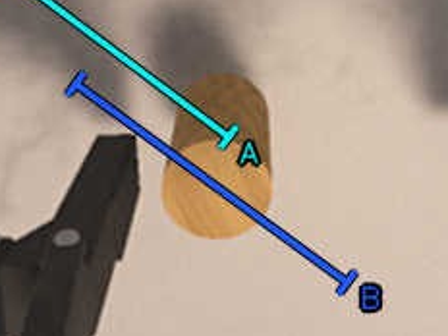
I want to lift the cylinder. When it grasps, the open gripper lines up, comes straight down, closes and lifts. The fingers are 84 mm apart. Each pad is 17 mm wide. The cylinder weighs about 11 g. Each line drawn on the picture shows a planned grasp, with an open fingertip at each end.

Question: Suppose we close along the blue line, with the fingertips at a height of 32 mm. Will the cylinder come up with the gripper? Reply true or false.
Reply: true
